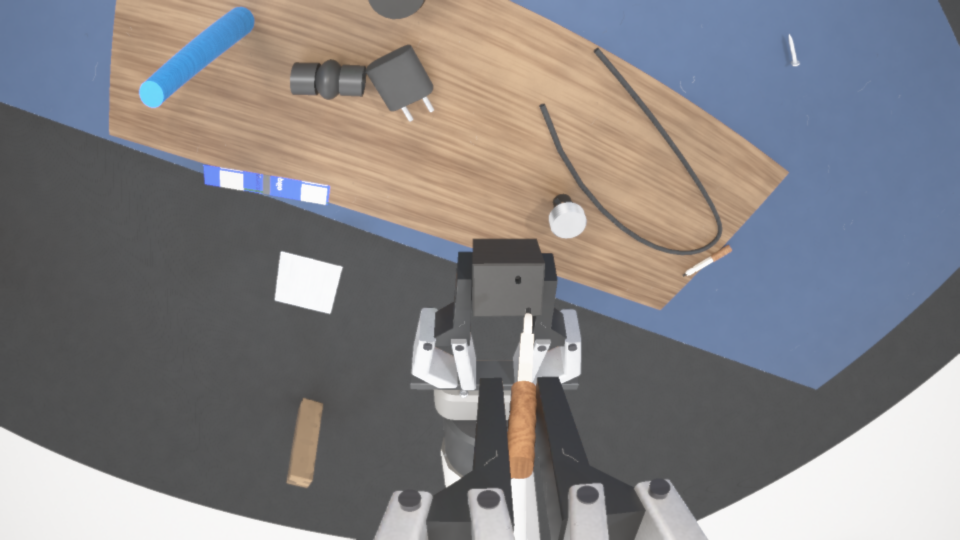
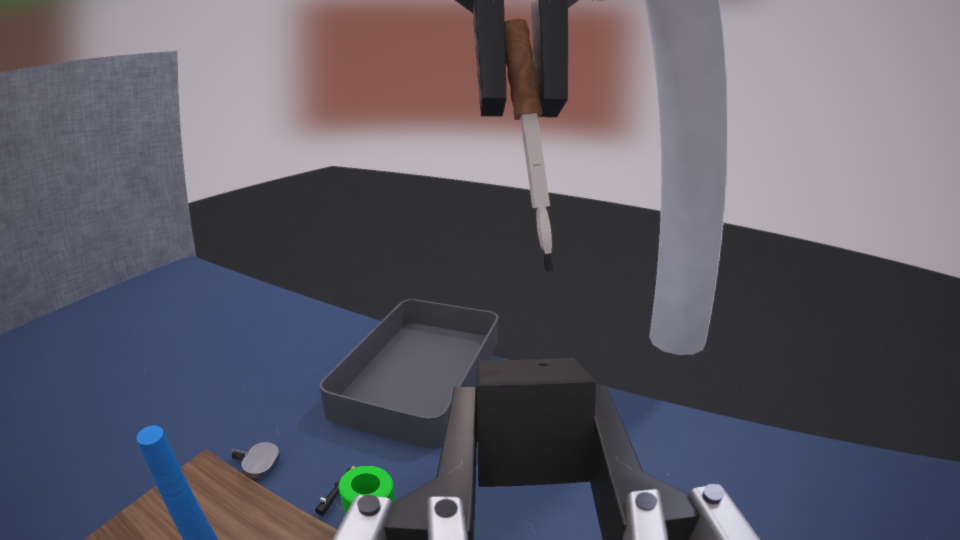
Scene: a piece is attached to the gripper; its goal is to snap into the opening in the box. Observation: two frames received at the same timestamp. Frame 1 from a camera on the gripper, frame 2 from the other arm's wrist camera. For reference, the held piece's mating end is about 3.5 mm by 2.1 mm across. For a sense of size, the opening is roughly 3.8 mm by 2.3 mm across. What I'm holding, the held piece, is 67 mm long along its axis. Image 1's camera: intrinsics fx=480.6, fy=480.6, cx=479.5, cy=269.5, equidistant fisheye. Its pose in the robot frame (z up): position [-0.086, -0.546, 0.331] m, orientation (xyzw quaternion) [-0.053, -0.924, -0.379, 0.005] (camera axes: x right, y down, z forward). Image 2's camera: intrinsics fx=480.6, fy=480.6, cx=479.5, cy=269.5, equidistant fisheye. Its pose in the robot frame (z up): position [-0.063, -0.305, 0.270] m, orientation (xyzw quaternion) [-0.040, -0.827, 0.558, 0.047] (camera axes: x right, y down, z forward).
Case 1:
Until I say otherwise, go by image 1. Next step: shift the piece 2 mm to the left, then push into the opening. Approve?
Not yet. Swing the piece's rear end 8° to the right and 3° toward the viewer, pivoting on its leading end. Then make that move, and slide it straight in.

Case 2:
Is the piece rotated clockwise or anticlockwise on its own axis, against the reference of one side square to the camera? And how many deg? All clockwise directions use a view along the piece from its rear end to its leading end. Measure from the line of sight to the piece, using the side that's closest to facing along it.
Hard to tell from this view: somewhere between 23° clockwise and 6° anticlockwise. I'd look again from closer, or from another side.

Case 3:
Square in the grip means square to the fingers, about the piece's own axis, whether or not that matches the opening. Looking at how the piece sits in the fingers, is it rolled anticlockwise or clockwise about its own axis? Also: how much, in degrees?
Hard to tell from this view: probably between 4° clockwise and 26° anticlockwise. A closer look or another angle would help.
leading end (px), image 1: (528, 311)
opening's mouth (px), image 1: (518, 280)
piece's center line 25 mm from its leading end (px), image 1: (526, 357)
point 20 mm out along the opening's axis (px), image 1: (522, 305)
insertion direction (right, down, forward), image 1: [-0.01, -0.42, 0.91]
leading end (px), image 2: (549, 270)
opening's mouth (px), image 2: (543, 364)
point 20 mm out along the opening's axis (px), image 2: (543, 290)
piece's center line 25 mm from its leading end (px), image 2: (536, 176)
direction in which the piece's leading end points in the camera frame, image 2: [0.14, 0.98, 0.12]
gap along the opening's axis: 25 mm
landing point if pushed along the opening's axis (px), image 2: (548, 363)
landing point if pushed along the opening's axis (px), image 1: (521, 279)
